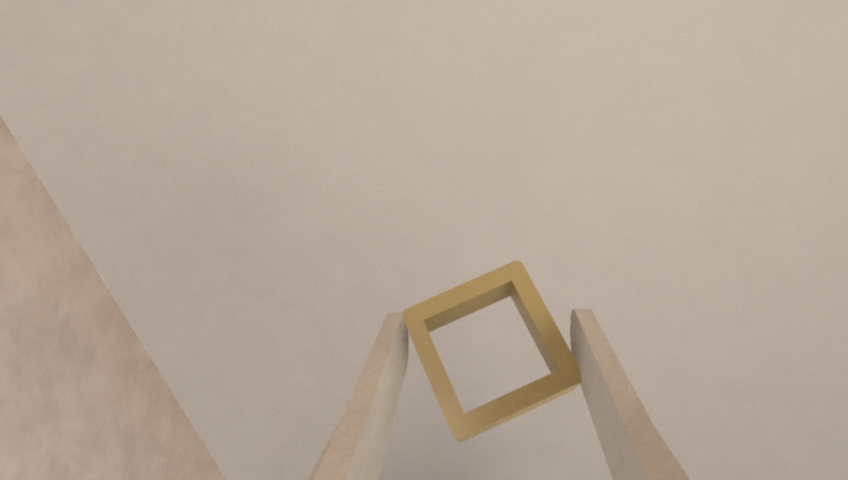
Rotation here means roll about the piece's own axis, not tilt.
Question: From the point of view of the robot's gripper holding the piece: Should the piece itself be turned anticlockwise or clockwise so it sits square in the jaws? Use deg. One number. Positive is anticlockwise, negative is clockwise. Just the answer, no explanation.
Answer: -24
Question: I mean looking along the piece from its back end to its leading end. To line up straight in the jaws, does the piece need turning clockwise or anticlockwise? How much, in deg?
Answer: 24° clockwise
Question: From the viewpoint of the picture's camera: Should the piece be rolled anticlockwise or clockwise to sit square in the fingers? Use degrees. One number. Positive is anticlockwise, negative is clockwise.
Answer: -24
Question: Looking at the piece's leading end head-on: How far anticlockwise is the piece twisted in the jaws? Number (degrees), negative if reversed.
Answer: -24
